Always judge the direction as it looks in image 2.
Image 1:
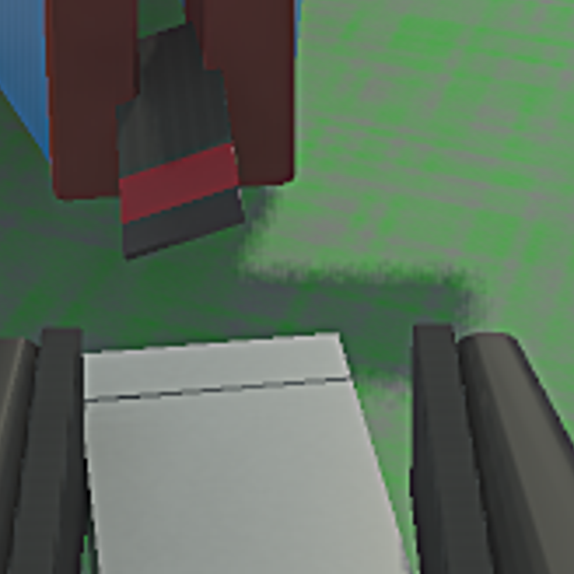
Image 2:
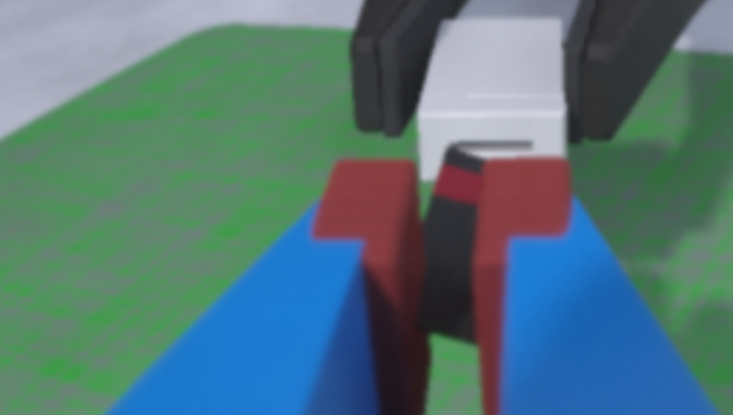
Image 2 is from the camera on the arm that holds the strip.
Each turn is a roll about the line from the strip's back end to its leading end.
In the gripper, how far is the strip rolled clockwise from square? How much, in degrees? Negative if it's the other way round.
18
